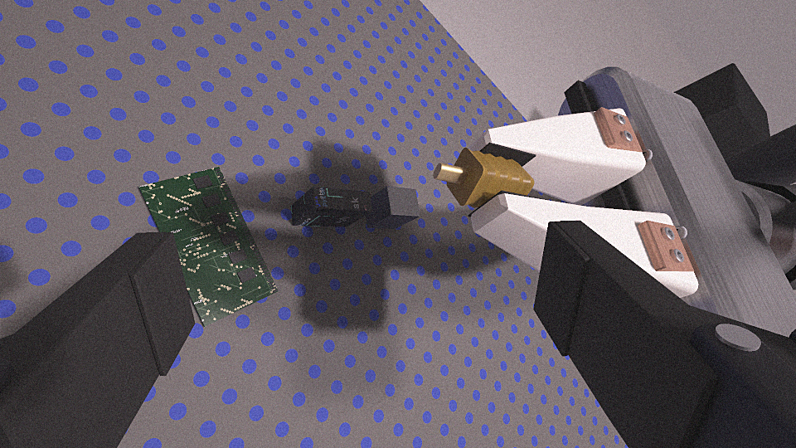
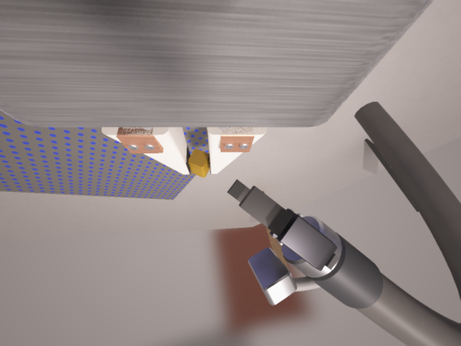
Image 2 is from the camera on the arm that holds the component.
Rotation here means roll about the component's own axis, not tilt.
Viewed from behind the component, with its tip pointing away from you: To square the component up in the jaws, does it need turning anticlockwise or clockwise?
Anticlockwise
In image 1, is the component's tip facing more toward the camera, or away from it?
Toward
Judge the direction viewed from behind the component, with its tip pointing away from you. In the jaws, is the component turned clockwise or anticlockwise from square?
Clockwise
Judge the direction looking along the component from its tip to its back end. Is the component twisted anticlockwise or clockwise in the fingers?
Anticlockwise
